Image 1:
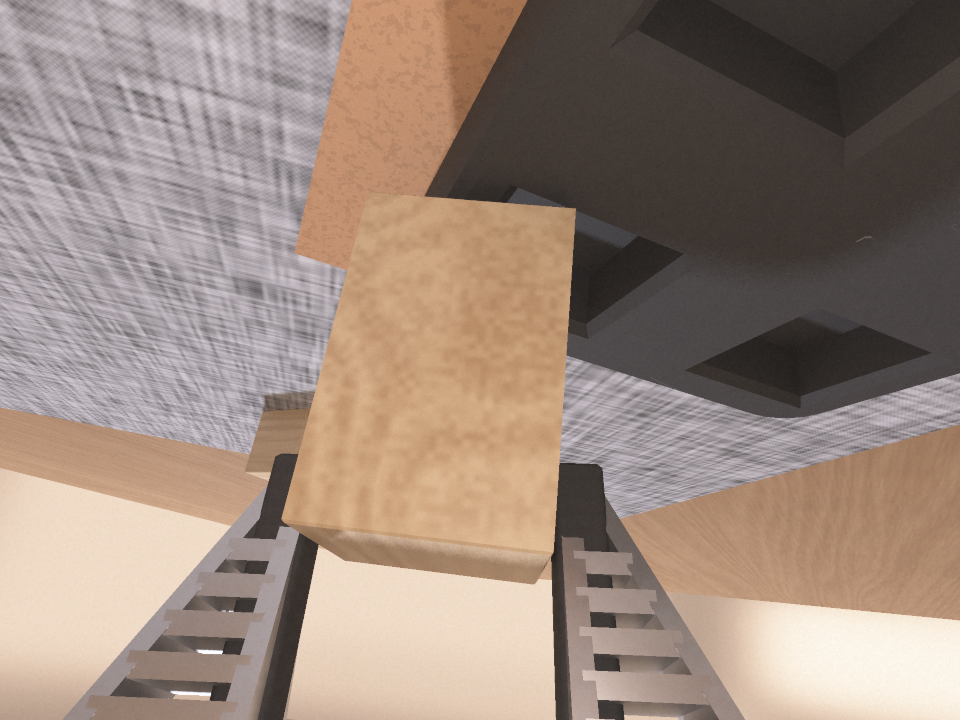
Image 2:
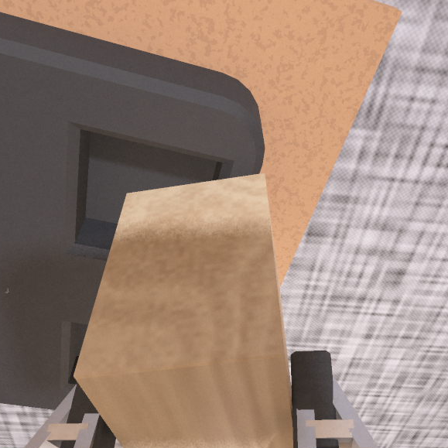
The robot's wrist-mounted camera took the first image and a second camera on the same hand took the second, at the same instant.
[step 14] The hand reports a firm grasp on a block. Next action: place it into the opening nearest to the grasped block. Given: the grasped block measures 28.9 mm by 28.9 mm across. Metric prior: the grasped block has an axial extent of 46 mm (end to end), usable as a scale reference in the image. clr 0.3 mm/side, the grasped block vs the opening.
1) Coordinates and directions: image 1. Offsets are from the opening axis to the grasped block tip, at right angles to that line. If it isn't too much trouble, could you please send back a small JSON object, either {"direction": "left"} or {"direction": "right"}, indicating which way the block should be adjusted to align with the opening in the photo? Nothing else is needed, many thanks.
{"direction": "right"}
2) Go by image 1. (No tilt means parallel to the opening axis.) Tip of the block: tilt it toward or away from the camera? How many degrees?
Toward, 2°
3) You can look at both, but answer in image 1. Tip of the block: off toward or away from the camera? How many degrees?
Away, 2°
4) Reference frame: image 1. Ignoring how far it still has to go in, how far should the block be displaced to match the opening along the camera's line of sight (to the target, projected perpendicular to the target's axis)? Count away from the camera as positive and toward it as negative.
+7 mm
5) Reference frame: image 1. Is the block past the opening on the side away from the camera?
No
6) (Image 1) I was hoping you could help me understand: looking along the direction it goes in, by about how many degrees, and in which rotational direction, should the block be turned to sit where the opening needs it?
24° clockwise
